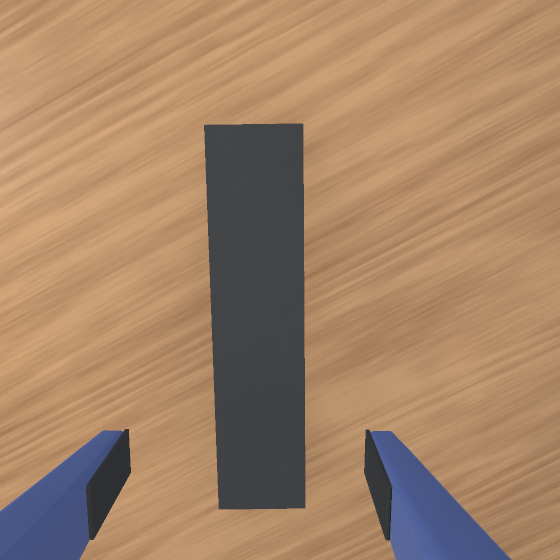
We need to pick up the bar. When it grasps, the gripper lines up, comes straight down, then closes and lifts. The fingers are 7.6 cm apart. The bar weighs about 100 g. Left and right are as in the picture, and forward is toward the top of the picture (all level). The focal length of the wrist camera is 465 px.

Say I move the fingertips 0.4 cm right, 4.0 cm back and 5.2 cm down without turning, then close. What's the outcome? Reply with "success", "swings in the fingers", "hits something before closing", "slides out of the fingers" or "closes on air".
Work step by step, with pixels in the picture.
Open fingertips: (181, 472) and (350, 473)
Their height above the table: 0.7 cm
Way in: clear.
The fingers overlap it by 1.3 cm from their tips.
Width at the pads: 3.6 cm
Once gripped, the pads press on it head-on.
Weight: about 100 g
Center of mass: (259, 323), 7.0 cm horizontally from the middle of where it's gripped
The pads can hold that.
Answer: success

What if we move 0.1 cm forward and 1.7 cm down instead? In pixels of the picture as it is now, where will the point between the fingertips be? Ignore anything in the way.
(250, 423)

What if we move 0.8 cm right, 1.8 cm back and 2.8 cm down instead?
(274, 456)

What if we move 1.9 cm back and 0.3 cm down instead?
(248, 498)

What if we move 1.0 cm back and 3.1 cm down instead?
(253, 435)

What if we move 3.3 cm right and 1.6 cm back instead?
(348, 496)

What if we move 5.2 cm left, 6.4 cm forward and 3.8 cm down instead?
(117, 243)

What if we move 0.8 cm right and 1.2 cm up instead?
(272, 471)
